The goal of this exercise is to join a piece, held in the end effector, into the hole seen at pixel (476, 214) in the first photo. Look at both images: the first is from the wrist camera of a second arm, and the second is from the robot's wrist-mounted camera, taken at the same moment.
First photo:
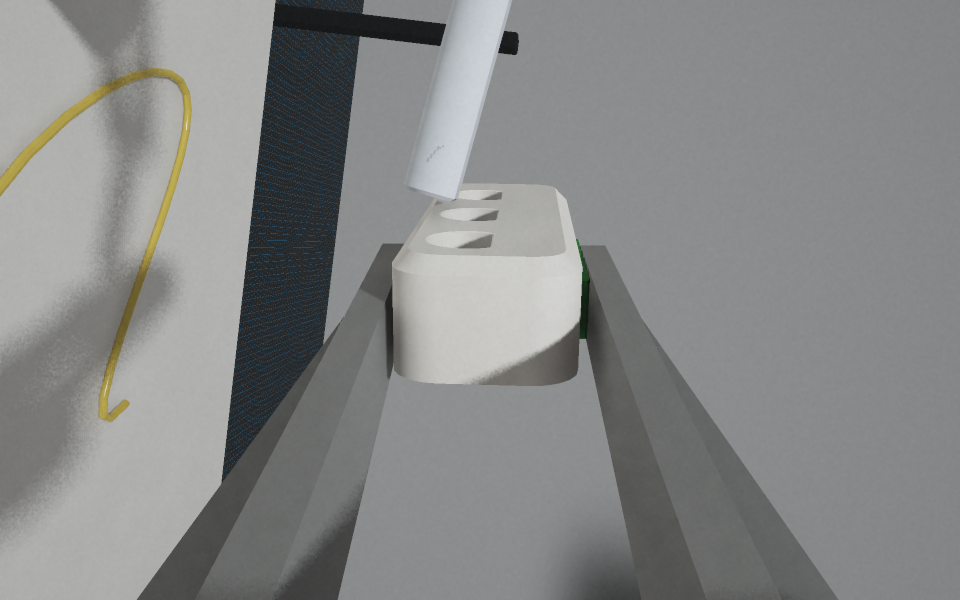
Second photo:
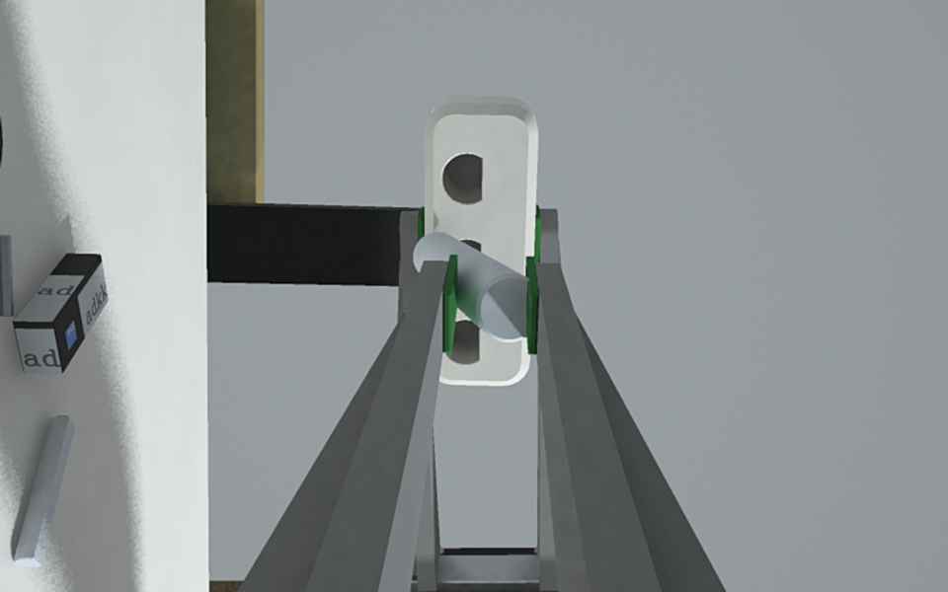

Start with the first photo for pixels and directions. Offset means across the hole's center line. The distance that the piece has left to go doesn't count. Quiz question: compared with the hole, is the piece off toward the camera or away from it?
Away from it
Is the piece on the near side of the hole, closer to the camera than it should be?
No
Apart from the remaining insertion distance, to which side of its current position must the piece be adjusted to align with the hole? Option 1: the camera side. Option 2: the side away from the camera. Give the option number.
1
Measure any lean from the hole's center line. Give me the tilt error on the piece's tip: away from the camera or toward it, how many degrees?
Toward the camera, 7.8°
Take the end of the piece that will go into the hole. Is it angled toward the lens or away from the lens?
Toward the lens
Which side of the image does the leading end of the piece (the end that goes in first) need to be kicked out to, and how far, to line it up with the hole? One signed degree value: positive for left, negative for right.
-15.2°
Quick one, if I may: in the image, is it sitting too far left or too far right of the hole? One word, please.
left
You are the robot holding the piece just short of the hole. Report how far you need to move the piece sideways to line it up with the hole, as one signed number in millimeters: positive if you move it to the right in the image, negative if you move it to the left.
+6.8 mm
